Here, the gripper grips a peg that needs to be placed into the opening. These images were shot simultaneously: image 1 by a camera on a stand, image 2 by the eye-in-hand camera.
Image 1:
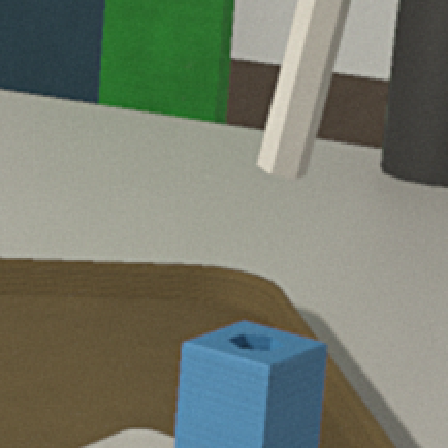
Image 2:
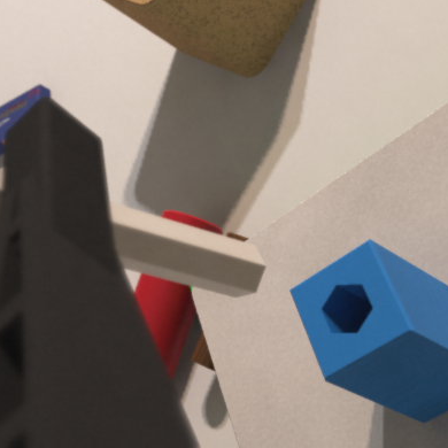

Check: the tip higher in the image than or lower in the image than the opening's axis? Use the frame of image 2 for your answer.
lower
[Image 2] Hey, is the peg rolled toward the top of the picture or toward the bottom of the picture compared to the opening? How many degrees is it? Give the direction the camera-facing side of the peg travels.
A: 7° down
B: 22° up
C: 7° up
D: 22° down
C
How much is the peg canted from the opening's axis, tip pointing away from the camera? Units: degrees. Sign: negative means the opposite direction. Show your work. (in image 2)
If it were straight, the peg would be seen about 42° from end-on
It's seen about 48° from end-on
Its back end leans 48 - 42 = 6° further from the camera, so its tip points nearer to the camera
Answer: -6
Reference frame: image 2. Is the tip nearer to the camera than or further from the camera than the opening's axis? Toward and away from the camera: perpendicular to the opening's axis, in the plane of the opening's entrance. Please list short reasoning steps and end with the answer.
Image 2: tip at (245,271), opening at (346,308)
Image 1: tip at (281,170), opening at (255,342)
Let g be the gap along the axis, d the offset away from image 2's camera, and s the offset downward in image 2
s ≈ 2.0 mm
In image 2 it looks 15.2 mm out along the axis: 0.59 g + 0.81 d - 0.01 s = 15.2
In image 1 it looks 29.4 mm out along the axis: 0.95 g - 0.3 d + 0.02 s = 29.4
Solving: g = 29.9 mm, d = -3.0 mm
Answer: nearer
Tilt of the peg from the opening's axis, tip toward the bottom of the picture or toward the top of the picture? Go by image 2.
up
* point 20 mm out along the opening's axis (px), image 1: (265,229)
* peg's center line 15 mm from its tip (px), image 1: (302,87)
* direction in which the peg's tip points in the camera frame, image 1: [-0.21, 0.93, 0.30]
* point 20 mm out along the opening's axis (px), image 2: (277,273)
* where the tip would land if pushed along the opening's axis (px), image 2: (354,325)
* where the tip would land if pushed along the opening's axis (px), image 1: (266,338)
